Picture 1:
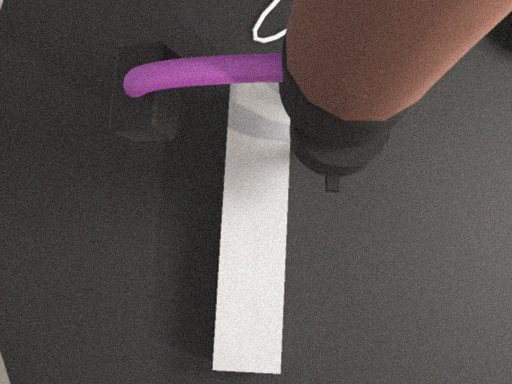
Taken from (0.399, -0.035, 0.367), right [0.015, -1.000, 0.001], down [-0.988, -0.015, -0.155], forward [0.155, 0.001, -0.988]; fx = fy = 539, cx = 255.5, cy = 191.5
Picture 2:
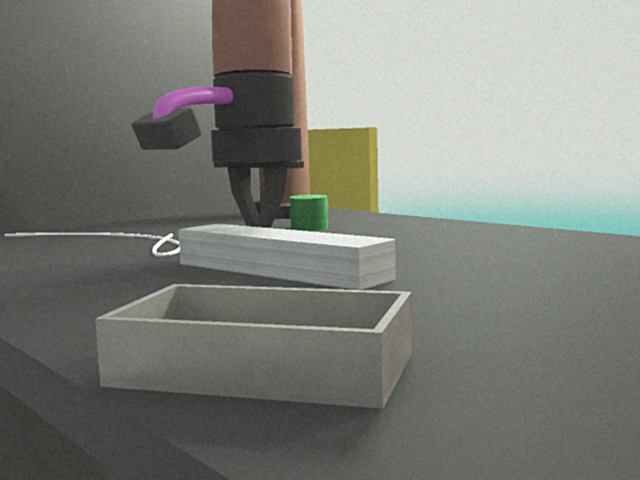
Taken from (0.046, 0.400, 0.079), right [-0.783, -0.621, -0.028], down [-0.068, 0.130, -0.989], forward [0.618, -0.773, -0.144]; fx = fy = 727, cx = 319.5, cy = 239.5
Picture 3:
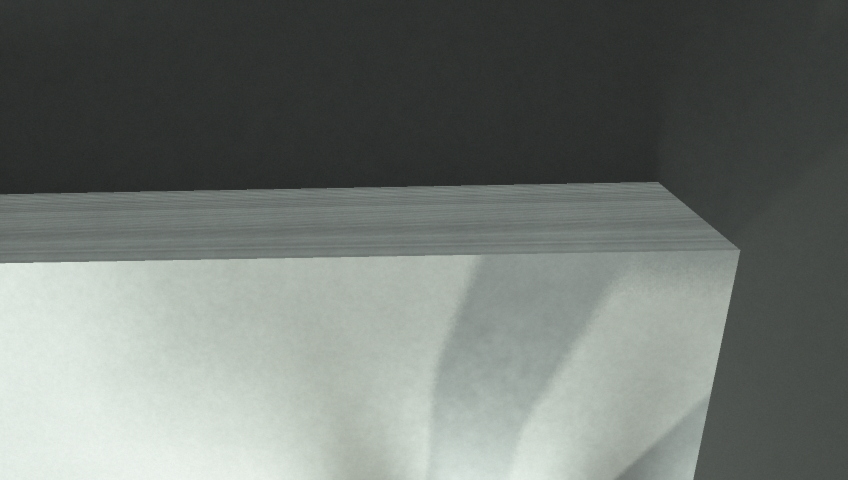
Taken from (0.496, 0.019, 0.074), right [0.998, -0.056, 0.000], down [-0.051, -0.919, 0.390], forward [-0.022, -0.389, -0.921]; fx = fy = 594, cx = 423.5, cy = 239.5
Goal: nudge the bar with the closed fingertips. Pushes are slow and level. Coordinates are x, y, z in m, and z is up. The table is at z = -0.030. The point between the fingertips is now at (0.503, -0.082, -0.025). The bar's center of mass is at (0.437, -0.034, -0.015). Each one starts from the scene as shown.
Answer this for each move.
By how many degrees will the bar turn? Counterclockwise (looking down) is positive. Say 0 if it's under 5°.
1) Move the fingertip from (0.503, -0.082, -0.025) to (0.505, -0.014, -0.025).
25
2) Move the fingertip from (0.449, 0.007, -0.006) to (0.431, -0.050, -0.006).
0
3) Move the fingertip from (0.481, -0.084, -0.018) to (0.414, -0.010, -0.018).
0
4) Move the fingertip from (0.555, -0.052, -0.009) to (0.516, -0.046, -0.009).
0
